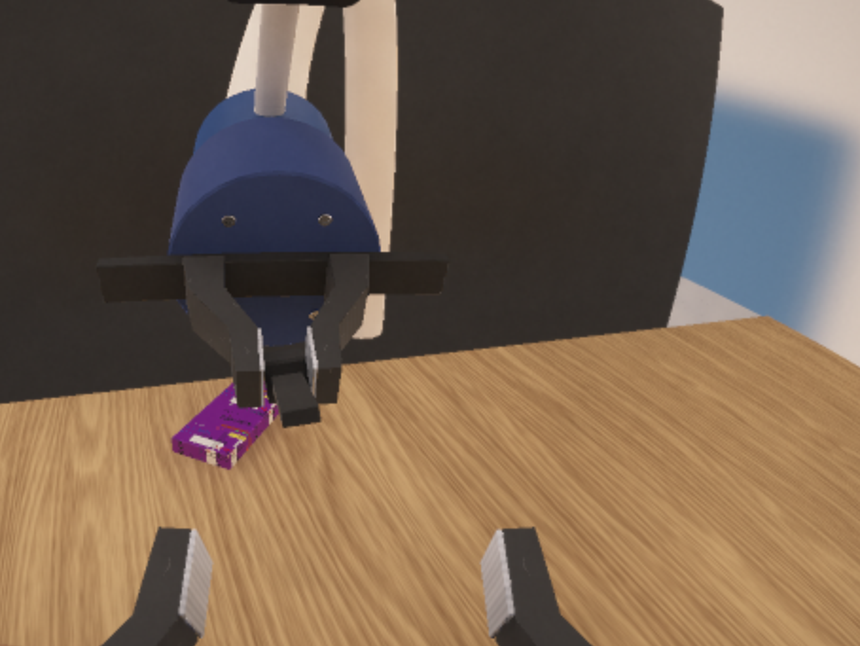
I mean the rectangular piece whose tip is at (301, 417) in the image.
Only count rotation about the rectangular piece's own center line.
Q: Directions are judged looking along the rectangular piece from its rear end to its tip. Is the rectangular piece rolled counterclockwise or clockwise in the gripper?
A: clockwise
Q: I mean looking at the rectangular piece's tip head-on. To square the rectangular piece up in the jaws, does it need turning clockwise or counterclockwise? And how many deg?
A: clockwise, 7 degrees
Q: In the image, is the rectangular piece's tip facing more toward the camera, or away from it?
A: toward
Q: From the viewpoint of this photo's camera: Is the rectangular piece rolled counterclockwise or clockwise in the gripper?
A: counterclockwise
